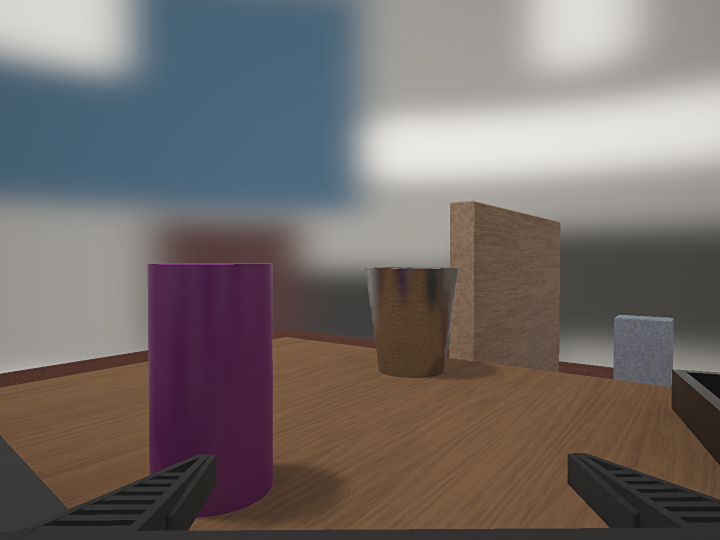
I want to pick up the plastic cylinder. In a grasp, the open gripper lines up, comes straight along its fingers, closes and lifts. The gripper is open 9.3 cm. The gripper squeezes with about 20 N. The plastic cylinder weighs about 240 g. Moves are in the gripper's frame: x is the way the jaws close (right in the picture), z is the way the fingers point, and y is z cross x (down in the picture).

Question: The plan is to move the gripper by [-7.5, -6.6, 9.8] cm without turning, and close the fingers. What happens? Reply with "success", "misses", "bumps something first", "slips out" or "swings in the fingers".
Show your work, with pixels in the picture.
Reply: Open fingertips: [113, 237] and [315, 237]
Their height above the table: 12.0 cm
Way in: clear.
Between the pads: nothing. They close 0.8 cm to the side of it.
Answer: misses

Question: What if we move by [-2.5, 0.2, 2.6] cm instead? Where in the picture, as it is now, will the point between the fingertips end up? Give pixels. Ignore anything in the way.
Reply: [306, 439]

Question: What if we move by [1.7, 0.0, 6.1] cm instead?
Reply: [423, 400]

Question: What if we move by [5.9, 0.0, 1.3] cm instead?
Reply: [592, 449]

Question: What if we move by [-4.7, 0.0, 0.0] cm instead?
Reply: [215, 469]

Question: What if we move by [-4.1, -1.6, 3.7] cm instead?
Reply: [262, 376]

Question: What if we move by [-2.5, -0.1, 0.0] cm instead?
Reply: [297, 465]
